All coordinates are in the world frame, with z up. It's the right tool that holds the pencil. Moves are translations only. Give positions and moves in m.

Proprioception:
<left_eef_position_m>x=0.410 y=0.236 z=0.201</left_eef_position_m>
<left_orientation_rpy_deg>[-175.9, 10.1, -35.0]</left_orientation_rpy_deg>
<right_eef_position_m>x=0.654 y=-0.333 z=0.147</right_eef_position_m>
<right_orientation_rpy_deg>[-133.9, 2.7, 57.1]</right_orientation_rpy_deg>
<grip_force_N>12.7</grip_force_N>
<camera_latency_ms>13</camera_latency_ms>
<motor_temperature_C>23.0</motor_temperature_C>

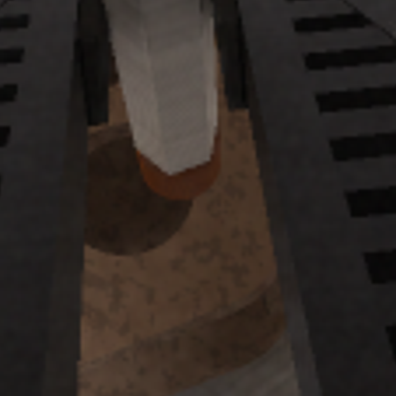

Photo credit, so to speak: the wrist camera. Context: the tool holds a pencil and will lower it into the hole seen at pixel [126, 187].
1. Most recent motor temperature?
23.0 C
